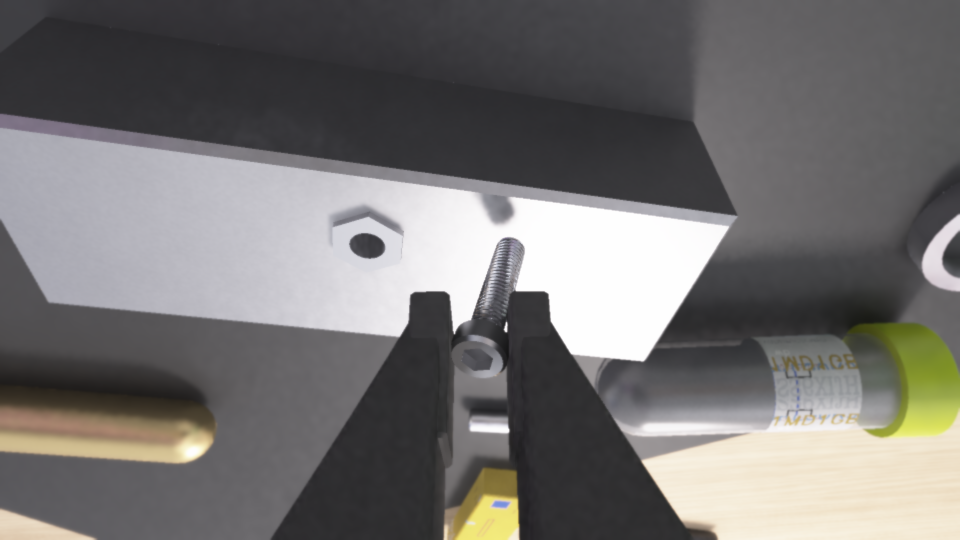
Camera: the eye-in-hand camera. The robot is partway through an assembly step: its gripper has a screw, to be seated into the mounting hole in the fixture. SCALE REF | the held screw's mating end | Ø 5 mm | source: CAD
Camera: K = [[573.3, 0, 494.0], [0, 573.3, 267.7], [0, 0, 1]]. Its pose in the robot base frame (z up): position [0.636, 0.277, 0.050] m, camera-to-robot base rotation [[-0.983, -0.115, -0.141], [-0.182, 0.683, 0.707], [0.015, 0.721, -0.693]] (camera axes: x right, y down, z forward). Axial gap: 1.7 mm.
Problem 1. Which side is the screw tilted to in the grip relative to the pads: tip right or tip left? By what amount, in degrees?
Right, 13°
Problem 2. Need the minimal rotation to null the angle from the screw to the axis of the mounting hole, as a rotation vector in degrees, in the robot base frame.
[-6, -14, 0]
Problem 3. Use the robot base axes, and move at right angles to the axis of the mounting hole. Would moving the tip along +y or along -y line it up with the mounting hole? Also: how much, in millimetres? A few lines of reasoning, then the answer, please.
Move right ≈ -23.1 mm, along [-1.00, -0.06, 0.00]
Move farther from the camera ≈ 3.7 mm, along [-0.06, 1.00, 0.00]
y: -23.1 × -0.06 + 3.7 × 1.0 = 5.1 mm
Answer: +y, 5.1 mm
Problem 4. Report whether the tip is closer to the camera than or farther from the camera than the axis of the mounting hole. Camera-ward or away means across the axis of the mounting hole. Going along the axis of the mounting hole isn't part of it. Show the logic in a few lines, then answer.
Tip at (510, 248), mounting hole at (367, 246)
Gap along the axis ≈ 1.7 mm
Pushed straight in, it lands at (510, 241)
Its miss has a component of 16.4 px closer to the camera
Scale that way ≈ 4.42 px/mm
Offset = 16.4 / 4.42 = 3.7 mm
Answer: Closer
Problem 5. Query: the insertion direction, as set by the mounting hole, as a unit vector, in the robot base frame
[0.00, 0.00, -1.00]
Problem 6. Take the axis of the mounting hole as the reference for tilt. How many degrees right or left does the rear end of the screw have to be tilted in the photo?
13° right.
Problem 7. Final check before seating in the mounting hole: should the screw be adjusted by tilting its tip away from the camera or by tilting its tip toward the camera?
It should be adjusted by tilting its tip 6° toward the camera.
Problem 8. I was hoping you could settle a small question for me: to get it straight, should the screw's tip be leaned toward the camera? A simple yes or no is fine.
Yes
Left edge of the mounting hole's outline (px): (349, 244)
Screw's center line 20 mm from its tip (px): (484, 334)
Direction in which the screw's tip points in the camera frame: [0.20, -0.60, 0.77]
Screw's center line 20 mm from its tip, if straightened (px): (516, 350)
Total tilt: 15°
